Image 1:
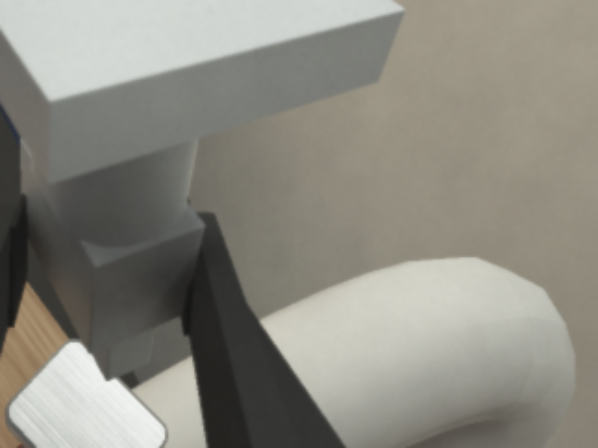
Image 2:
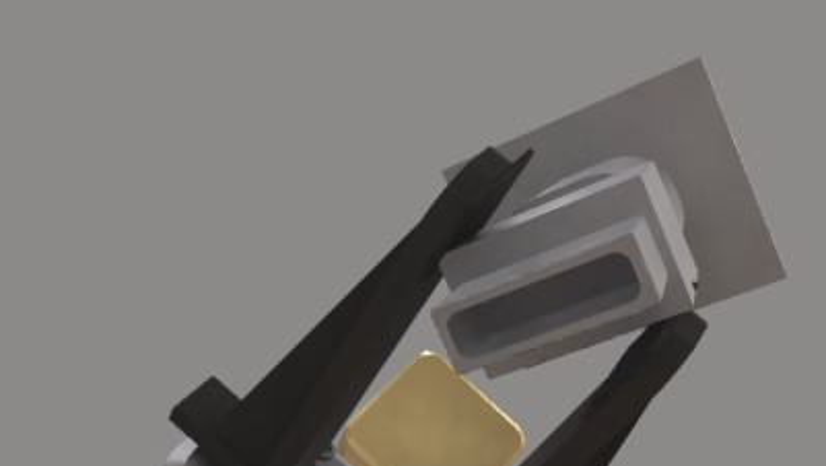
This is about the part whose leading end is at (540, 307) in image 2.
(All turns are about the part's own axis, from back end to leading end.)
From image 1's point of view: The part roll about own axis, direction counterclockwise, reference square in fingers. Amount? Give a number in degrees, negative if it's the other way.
28.8

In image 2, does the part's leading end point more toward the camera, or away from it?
toward

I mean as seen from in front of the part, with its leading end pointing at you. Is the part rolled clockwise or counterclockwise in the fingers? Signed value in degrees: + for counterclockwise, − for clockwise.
-28.8

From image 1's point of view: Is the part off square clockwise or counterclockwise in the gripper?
counterclockwise
